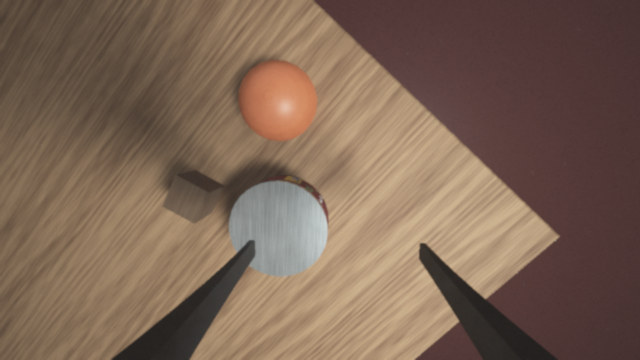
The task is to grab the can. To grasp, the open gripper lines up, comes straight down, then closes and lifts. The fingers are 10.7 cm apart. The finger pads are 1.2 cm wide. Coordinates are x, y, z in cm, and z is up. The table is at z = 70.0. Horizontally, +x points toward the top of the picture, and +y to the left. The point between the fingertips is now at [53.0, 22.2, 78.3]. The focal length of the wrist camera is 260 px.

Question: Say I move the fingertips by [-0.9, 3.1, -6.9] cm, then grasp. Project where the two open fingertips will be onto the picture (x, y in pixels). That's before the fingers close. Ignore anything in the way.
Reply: [245, 224] and [360, 226]

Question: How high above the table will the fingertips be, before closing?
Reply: 1.4 cm

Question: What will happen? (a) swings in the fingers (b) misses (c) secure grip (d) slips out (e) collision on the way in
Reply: e
